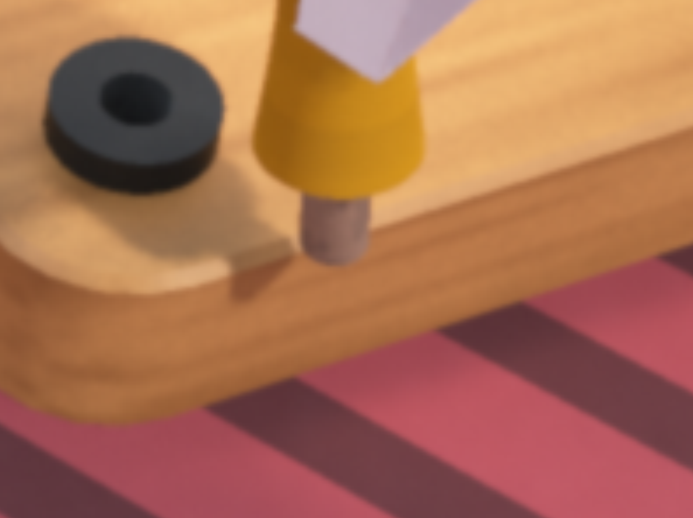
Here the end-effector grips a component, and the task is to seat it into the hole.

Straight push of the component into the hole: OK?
No. Swing the component's upper end 8° right and 5° to the near side, pivoting on its tip. Move the component 14.1 mm left and 10.2 mm to the far side. Then guide it straight in.
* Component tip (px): (333, 244)
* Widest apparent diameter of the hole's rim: 76 px
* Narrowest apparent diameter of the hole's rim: 53 px
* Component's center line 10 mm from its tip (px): (339, 121)
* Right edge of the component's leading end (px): (368, 247)
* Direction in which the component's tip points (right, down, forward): [0.06, 0.78, 0.62]
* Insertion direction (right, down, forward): [-0.05, 0.71, 0.70]
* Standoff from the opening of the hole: 1.0 mm
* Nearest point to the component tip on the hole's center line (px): (138, 88)
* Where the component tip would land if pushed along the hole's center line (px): (331, 254)
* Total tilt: 9°
